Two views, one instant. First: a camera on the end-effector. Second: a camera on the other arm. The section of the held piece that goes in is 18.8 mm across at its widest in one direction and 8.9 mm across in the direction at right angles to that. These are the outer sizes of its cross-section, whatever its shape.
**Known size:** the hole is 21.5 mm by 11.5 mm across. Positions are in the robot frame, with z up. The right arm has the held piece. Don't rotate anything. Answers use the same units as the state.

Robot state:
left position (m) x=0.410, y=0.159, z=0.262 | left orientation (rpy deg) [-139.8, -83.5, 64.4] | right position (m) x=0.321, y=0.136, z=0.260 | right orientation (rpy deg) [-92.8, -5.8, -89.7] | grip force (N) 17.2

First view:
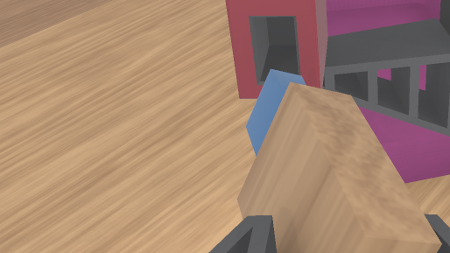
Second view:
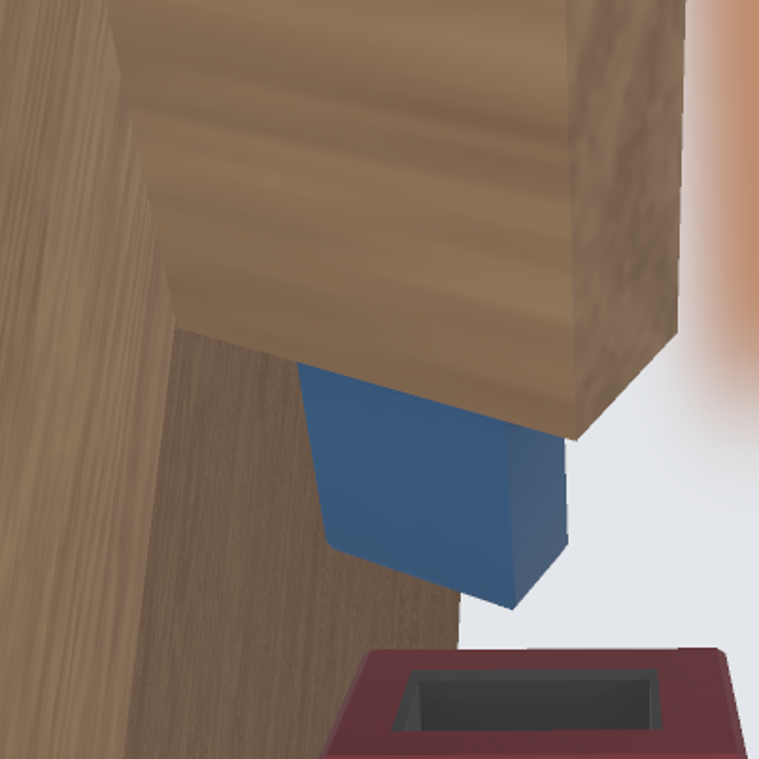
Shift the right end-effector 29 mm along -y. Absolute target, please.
x=0.321, y=0.107, z=0.260
